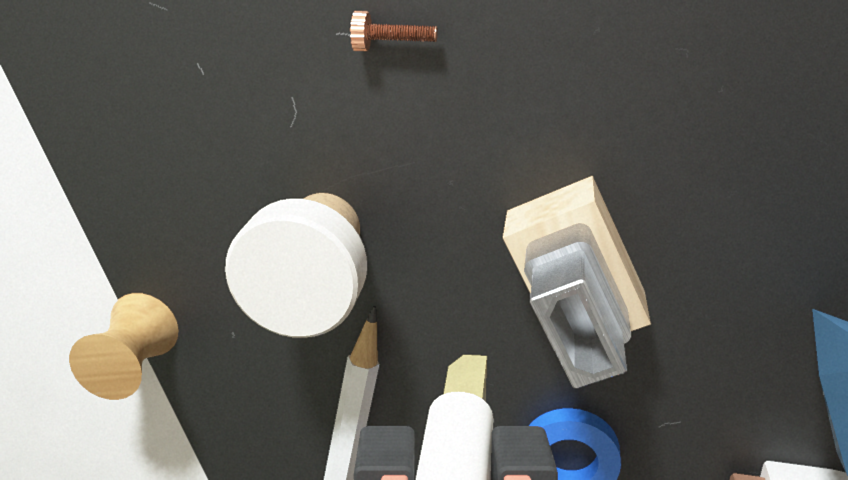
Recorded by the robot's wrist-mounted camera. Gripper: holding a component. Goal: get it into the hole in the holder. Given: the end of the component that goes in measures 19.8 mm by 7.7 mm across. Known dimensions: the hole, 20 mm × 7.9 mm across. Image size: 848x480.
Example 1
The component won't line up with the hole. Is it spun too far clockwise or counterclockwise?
It's spun 26° too far clockwise.
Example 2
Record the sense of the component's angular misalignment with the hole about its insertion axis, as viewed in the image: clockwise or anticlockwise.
clockwise
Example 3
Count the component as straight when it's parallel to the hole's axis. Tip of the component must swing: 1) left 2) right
2
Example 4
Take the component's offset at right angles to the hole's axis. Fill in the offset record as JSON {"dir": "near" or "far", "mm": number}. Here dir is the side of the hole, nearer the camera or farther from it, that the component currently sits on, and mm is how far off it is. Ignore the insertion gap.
{"dir": "far", "mm": 5}
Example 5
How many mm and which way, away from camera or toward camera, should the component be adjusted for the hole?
5 mm toward the camera.
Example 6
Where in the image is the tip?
(467, 395)
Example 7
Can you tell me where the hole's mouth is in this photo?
(578, 336)
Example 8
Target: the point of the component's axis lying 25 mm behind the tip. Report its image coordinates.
(456, 476)
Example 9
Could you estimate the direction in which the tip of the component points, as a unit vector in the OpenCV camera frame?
[0.12, -0.42, 0.90]
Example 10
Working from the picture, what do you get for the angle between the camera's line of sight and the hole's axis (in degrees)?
30 deg
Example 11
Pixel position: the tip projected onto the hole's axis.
(580, 385)
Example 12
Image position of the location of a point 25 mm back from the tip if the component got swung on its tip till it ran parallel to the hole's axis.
(452, 473)
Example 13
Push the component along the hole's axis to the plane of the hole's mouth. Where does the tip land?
(476, 346)
